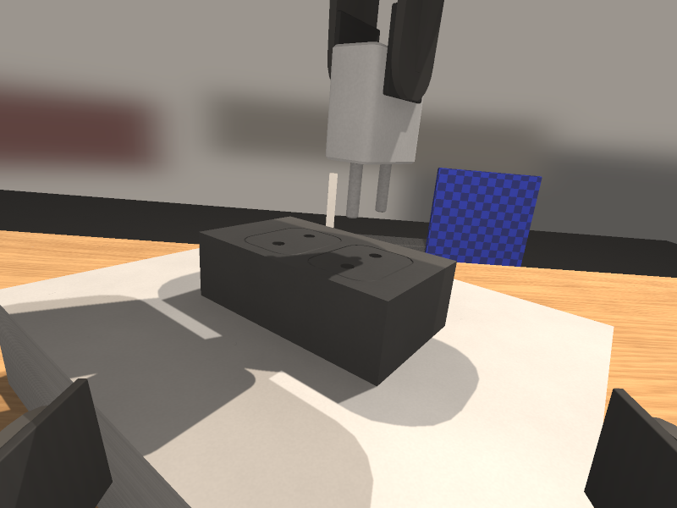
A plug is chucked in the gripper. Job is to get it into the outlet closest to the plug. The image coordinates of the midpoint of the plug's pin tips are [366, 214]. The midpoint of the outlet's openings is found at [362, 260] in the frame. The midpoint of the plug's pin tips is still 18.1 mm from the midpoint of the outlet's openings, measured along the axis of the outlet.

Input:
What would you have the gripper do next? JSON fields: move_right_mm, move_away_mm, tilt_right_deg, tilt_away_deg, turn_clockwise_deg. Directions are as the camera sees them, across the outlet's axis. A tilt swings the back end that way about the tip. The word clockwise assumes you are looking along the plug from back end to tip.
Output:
{"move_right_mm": 0.0, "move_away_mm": 0.0, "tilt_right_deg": 0, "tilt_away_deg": 0, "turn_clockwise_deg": 0}
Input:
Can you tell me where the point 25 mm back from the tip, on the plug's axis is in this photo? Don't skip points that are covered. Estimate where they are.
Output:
[374, 143]
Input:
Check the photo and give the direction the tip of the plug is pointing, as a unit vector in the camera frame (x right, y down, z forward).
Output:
[-0.09, 0.95, 0.30]
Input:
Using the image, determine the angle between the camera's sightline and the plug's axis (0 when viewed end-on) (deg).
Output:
79°
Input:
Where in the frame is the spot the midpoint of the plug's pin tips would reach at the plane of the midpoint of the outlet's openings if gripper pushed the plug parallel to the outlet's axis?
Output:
[362, 260]
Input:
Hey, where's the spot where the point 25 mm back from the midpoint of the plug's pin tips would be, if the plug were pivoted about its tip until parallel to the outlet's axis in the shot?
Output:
[374, 143]
